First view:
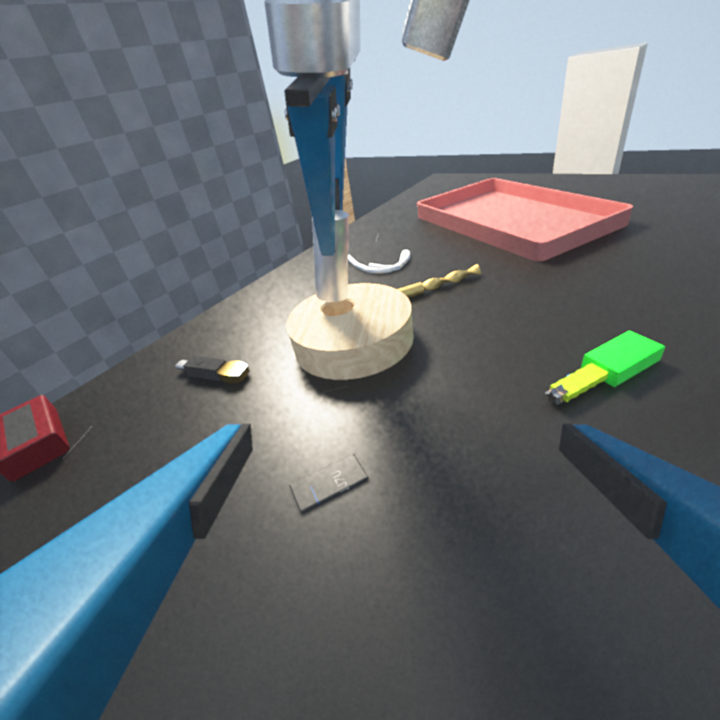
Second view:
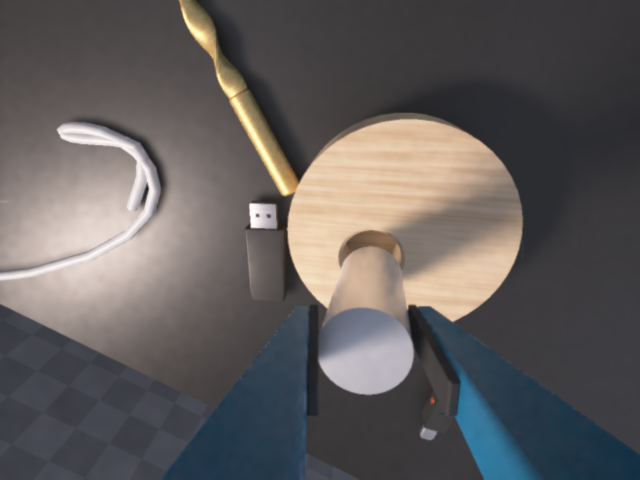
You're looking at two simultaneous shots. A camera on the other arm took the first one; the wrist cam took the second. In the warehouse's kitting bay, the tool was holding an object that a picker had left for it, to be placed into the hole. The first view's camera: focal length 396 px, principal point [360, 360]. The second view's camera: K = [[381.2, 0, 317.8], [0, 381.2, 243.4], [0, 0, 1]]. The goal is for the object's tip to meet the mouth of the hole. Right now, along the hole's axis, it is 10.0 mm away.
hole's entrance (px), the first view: [337, 306]
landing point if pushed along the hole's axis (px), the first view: [334, 306]
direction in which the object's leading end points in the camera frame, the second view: [0.16, -0.25, 0.96]
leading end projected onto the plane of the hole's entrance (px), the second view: [370, 264]

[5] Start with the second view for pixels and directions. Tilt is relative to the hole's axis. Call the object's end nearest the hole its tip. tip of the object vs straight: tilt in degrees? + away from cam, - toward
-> +10°

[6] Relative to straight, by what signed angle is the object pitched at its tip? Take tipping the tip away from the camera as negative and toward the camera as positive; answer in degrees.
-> -10°
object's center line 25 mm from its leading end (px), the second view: [368, 301]
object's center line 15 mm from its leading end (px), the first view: [331, 275]
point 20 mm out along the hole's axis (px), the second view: [371, 283]
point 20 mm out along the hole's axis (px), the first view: [332, 281]
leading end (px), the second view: [370, 276]
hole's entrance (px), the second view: [371, 258]

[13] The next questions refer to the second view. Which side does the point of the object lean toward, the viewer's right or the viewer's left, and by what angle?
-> The viewer's right, 2°

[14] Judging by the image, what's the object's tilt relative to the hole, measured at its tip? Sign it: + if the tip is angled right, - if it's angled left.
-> 2°
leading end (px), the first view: [331, 294]
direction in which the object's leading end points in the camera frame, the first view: [-0.02, 0.81, 0.59]

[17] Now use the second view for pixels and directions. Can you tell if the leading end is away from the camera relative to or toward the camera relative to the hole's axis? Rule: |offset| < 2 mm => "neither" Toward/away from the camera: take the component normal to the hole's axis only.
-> away

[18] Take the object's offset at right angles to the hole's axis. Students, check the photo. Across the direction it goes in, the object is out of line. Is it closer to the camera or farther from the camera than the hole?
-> Farther
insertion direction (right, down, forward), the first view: [0.15, 0.79, 0.60]

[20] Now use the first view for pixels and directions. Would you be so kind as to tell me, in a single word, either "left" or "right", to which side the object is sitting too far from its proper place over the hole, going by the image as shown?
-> left

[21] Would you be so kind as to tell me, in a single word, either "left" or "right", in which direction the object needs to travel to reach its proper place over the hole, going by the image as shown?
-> right
